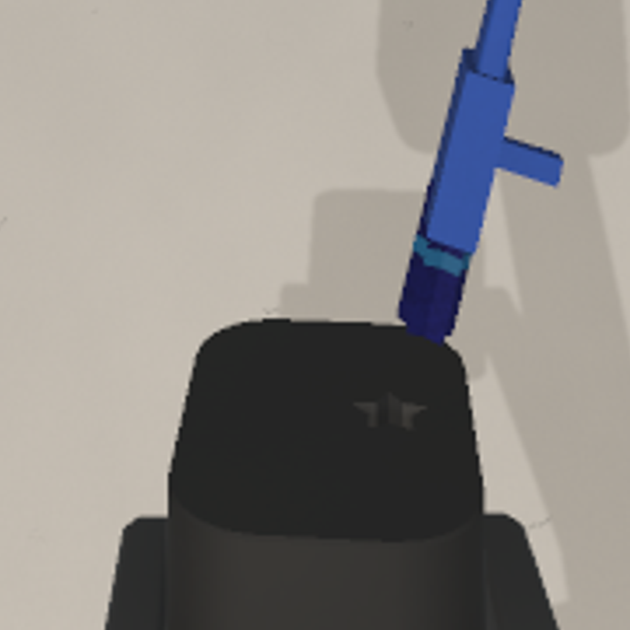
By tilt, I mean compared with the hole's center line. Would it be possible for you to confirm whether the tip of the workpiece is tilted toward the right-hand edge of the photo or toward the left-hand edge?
It is tilted toward the left-hand edge.

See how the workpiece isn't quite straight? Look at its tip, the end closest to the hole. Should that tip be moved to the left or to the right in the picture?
Right

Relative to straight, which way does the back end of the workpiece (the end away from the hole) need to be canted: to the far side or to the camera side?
Camera side

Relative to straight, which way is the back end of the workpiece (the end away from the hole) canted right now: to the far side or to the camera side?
Far side

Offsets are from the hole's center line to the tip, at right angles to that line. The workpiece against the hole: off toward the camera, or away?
away

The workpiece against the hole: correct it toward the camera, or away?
toward the camera

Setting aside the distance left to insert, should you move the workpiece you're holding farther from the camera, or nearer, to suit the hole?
Nearer

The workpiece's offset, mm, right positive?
3.1 mm

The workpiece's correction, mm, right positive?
-3.1 mm

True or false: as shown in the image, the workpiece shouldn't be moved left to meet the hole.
False
